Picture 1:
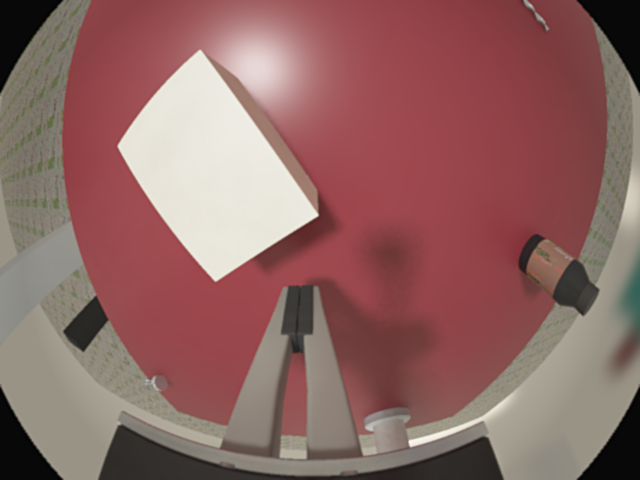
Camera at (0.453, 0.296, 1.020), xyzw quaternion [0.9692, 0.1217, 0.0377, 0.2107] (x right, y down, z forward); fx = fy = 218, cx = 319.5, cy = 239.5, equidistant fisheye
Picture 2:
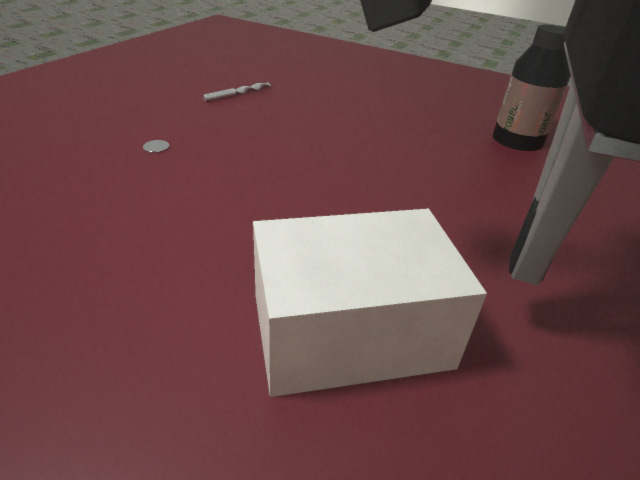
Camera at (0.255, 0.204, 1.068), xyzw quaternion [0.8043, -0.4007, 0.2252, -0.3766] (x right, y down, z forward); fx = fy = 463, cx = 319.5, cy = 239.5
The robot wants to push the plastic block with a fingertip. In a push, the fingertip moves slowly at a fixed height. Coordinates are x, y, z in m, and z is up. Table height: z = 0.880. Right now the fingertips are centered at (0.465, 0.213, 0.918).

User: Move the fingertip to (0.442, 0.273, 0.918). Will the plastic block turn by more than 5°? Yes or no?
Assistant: Yes

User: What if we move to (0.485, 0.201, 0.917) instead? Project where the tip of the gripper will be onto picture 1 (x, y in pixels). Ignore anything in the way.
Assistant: (327, 313)

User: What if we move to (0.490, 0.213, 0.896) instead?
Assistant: (337, 281)

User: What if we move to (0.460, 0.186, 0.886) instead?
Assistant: (289, 294)

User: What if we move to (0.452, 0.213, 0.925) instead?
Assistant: (278, 298)

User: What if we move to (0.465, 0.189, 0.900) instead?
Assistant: (295, 304)

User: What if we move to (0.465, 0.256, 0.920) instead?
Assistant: (319, 231)

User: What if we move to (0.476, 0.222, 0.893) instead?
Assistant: (320, 265)
